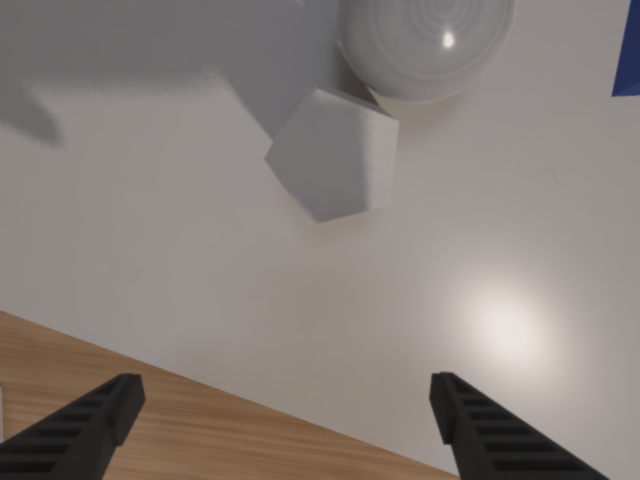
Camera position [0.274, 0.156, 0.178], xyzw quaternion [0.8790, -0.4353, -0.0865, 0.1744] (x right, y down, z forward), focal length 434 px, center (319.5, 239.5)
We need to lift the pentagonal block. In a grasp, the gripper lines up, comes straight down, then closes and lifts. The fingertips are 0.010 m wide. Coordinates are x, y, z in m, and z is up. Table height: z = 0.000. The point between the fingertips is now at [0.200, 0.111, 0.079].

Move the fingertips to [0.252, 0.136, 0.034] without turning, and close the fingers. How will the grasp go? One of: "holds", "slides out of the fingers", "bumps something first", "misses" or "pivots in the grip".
holds

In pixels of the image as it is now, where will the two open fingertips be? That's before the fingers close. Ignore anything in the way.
[204, 156] and [451, 155]

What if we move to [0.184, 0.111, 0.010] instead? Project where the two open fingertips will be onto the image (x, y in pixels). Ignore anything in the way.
[184, 301] and [369, 300]

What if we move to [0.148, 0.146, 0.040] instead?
[38, 359] and [250, 358]
